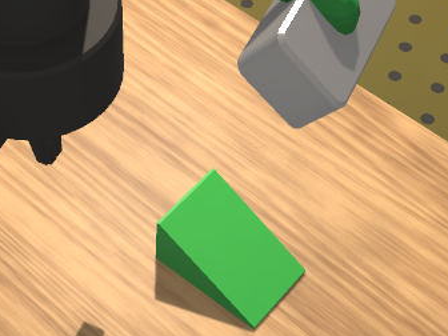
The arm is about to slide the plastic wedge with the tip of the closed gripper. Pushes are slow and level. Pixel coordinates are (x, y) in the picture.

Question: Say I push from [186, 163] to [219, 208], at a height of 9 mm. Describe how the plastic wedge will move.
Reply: It slides, and turns clockwise by about 15° (seen from above).
